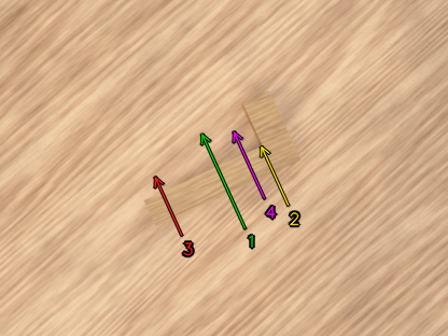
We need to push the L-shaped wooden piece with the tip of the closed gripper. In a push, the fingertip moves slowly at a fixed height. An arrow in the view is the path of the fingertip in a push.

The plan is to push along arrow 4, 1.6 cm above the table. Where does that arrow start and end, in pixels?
From [264, 198] to [234, 132]

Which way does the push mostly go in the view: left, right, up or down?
up

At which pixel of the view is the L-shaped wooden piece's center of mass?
[232, 166]

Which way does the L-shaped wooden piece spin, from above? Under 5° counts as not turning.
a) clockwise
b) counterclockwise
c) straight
b
